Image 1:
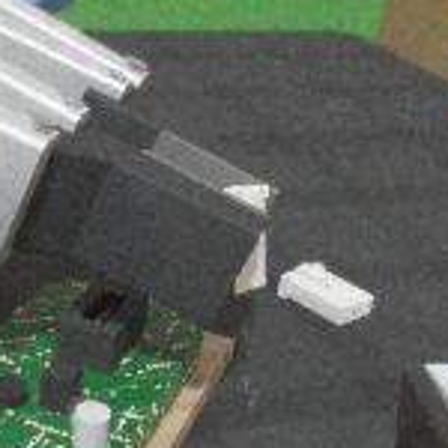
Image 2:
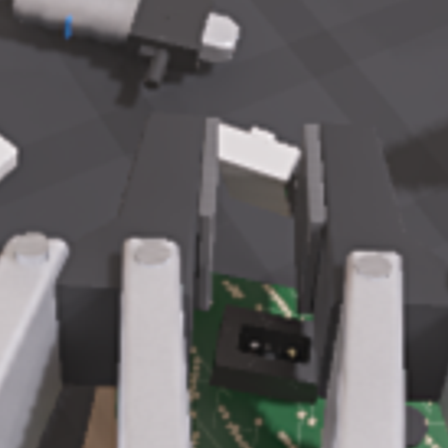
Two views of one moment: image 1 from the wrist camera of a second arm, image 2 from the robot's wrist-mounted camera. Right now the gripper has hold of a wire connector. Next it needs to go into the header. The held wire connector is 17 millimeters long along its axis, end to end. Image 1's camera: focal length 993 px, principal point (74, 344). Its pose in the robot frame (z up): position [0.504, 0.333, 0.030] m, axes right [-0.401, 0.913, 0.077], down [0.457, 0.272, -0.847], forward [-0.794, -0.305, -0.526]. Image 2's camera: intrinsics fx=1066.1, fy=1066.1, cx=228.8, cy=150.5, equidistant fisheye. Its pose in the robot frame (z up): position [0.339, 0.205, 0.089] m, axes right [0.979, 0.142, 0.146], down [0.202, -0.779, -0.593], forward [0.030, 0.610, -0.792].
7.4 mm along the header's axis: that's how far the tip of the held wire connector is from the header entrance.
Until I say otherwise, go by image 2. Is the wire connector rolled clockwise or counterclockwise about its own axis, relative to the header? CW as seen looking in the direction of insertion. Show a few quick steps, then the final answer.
Across its lower end, its midline runs from (234, 185) to (297, 206)
Matched to the header, that would run from (232, 193) to (299, 198)
So it's rolled about 15° clockwise
Answer: Clockwise
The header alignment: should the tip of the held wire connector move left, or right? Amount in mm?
9.3 mm right
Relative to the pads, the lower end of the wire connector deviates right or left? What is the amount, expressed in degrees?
10° right
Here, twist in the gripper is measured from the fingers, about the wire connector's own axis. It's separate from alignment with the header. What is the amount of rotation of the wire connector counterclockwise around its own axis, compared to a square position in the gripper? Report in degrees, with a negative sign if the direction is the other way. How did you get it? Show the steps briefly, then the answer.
Across its lower end, its midline runs from (234, 185) to (297, 206)
Square in the fingers, that would run from (231, 196) to (299, 195)
So it's rolled about 20° clockwise
Answer: -20
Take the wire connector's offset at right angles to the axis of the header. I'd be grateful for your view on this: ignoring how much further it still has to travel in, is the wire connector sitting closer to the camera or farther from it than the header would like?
farther
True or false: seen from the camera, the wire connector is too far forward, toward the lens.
False
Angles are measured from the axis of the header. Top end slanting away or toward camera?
toward
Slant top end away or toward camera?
away
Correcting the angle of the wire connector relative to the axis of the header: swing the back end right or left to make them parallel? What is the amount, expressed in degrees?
12° right
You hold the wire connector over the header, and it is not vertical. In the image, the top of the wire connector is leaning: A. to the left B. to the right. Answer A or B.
A
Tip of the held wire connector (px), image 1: (239, 289)
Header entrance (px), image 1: (104, 306)
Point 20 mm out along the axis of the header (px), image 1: (115, 204)
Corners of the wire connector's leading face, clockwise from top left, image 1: (211, 294), (243, 283), (266, 285), (235, 295)
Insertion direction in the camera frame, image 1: [-0.08, 0.85, 0.53]
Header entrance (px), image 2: (275, 344)
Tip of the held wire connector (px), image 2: (265, 195)
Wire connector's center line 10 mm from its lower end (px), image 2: (258, 171)
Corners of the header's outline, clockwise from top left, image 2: (241, 323), (312, 337), (309, 365), (236, 351)
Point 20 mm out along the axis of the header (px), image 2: (301, 281)
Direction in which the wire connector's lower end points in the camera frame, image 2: [0.14, 0.41, 0.90]
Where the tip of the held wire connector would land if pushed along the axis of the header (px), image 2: (257, 220)
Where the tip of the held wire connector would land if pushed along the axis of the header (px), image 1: (232, 326)
